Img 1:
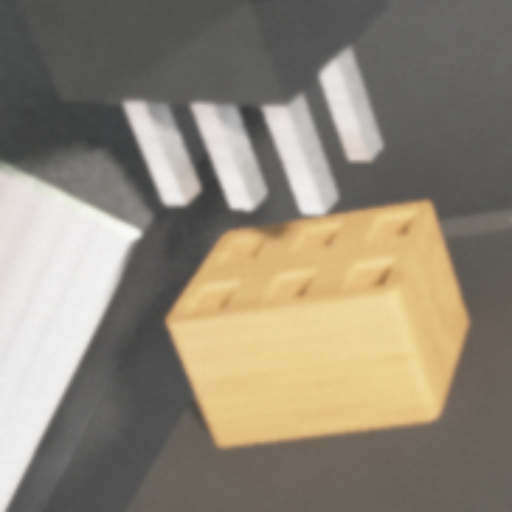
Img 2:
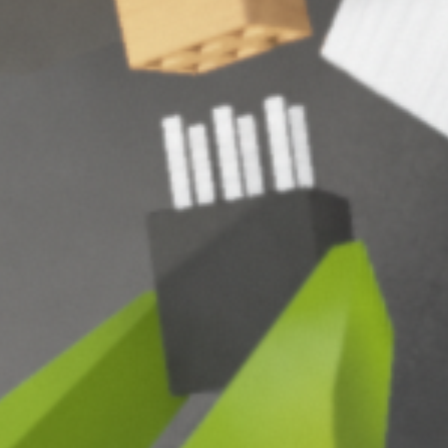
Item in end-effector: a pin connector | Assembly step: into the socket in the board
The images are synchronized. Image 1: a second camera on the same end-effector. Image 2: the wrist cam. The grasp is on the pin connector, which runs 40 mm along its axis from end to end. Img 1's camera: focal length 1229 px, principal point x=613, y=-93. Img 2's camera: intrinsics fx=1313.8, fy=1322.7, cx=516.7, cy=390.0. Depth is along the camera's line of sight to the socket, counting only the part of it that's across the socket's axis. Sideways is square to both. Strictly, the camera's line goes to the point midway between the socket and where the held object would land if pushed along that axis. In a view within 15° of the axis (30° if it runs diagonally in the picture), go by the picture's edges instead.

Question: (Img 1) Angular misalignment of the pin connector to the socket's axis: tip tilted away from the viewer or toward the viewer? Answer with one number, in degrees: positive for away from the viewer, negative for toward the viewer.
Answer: 4.4

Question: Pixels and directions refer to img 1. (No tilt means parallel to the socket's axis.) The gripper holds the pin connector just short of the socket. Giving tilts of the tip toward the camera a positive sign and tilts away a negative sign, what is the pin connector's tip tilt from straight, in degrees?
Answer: -4.4°

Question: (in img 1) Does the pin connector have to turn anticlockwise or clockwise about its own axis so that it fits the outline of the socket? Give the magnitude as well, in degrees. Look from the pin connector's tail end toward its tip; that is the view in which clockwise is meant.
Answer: anticlockwise, 16.1°

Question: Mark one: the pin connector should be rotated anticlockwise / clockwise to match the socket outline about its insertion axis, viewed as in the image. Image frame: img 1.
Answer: anticlockwise
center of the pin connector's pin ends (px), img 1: x=274, y=174
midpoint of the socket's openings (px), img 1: x=303, y=259
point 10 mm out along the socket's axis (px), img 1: x=272, y=171
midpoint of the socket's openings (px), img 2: x=221, y=50
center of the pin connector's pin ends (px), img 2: x=236, y=114
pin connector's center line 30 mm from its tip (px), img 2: x=264, y=317
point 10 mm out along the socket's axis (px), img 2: x=235, y=118
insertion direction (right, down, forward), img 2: [-0.19, -0.98, -0.06]
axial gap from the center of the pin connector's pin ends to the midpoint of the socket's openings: 9.4 mm
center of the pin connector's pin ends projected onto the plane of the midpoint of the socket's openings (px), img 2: x=223, y=50
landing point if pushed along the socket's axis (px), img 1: x=304, y=257

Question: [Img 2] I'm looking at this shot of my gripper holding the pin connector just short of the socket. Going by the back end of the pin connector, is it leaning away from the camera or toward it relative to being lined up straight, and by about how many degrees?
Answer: Toward the camera, 2.2°

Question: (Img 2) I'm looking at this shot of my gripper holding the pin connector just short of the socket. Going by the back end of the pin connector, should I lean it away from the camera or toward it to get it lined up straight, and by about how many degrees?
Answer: Away from the camera, 2.2°
